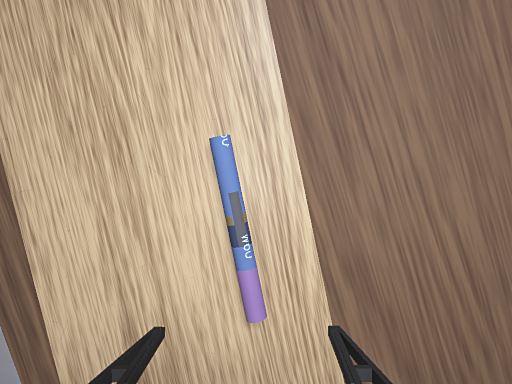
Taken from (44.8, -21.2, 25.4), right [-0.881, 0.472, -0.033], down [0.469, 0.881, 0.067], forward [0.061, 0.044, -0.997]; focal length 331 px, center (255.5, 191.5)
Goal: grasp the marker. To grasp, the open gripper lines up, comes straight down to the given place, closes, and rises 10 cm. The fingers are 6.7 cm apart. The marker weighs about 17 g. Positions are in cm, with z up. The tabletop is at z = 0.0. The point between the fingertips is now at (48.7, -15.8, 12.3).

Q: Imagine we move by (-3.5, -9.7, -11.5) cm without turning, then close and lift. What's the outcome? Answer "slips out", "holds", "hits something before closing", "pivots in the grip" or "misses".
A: misses

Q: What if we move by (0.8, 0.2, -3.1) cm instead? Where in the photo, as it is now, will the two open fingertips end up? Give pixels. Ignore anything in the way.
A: (172, 312) and (304, 311)

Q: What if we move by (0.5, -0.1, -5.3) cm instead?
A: (184, 288) and (301, 287)

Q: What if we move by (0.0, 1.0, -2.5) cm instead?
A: (191, 325) and (328, 324)
